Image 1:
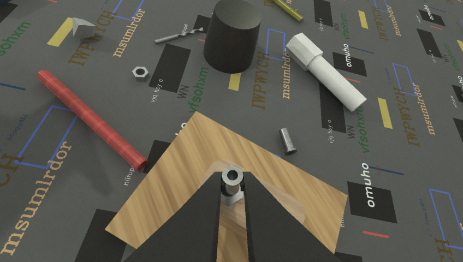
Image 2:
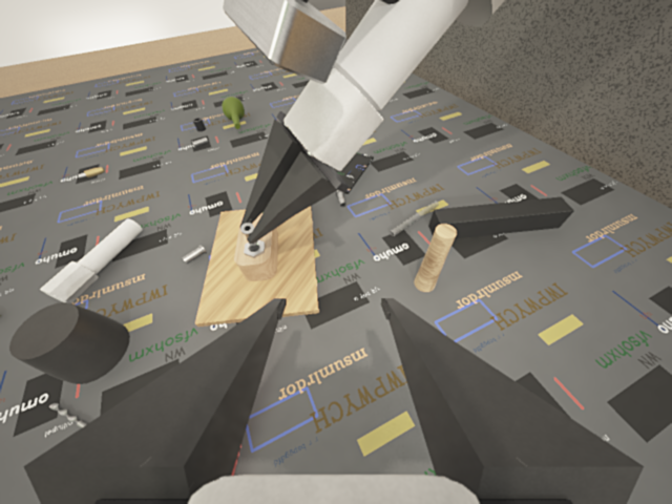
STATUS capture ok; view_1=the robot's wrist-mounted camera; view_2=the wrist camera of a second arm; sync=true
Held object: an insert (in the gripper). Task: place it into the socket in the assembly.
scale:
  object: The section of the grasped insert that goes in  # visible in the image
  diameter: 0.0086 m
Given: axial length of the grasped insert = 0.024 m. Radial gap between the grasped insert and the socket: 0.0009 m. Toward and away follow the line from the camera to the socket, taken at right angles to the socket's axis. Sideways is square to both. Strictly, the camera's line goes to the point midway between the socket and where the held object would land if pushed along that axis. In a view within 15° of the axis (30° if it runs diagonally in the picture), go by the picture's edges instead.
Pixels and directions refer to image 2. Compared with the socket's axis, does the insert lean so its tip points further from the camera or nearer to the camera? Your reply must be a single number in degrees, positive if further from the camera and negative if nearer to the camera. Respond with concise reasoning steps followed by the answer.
Tip at (253, 241)
20 mm back along its center line: (248, 230)
If it were straight, that would be at (246, 227)
The difference has a component of 3.1 px nearer to the camera
At about 0.76 px/mm, that's 3.1 / 0.76 = 4.1 mm
Its top leans asin(4.1 / 20) = 12° that way, so its tip points further from the camera
So: +12
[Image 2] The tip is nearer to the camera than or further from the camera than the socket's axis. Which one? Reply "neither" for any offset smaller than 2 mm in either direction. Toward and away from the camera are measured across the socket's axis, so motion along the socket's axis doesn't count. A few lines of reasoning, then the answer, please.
Image 2: tip at (253, 241), socket at (254, 247)
Image 1: tip at (232, 188), socket at (228, 188)
Let g be the gap along the axis, d the offset away from image 2's camera, and s the offset to the right in image 2
s ≈ 1.2 mm
In image 2 it looks 5.3 mm out along the axis: 0.69 g + 0.72 d = 5.3
In image 1 it looks 1.9 mm across the axis (right is positive): 0.89 d + 0.45 s = 1.9
Solving: g = 6.1 mm, d = 1.5 mm
So: neither
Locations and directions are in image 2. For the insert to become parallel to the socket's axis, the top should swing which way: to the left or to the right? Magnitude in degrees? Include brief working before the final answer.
Tip at (253, 241)
20 mm back along its center line: (248, 230)
If it were straight, that would be at (246, 227)
The difference has a component of 0.3 px to the right
At about 1.14 px/mm, that's 0.3 / 1.14 = 0.3 mm
Its top leans asin(0.3 / 20) = 1° that way, so its tip points to the left
So: 1° left
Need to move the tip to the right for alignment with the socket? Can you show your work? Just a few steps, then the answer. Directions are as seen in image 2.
Tip at (253, 241), socket at (254, 247)
Gap along the axis ≈ 6.0 mm
Pushed straight in, it lands at (254, 245)
Its miss has a component of 1.3 px to the right
Scale that way ≈ 1.05 px/mm
Offset = 1.3 / 1.05 = 1.2 mm
So: No
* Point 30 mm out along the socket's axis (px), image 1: (238, 172)
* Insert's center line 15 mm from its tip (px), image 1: (232, 180)
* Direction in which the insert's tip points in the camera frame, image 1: [0.00, 0.50, 0.87]
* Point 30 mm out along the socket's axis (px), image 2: (244, 226)
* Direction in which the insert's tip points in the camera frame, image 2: [-0.05, 0.46, 0.88]
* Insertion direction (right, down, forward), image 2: [0.05, 0.61, 0.79]
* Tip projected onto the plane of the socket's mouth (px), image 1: (230, 190)
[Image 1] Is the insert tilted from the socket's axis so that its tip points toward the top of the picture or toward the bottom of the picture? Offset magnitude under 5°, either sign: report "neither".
neither
